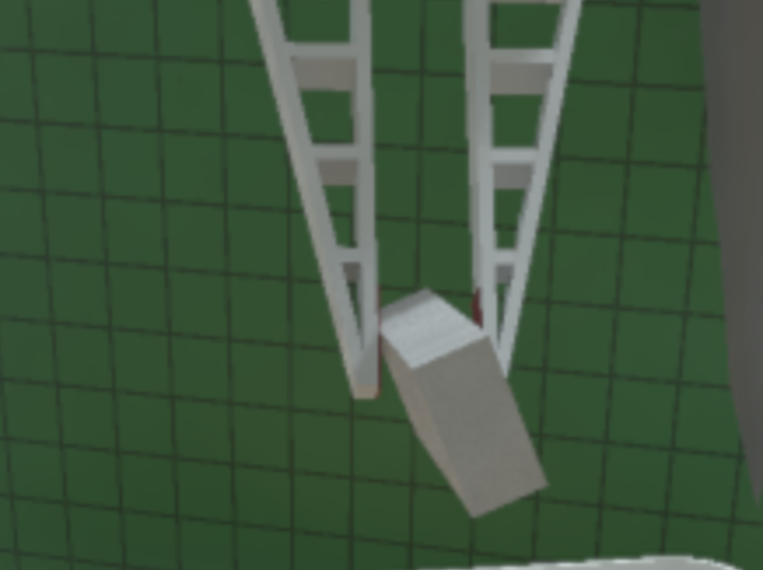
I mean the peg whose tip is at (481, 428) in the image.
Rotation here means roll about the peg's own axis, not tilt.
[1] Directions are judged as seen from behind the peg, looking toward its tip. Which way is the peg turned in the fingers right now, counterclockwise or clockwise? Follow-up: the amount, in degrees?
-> 24.2° clockwise
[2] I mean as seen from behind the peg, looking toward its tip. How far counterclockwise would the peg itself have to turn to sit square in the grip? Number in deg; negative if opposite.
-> +24.2
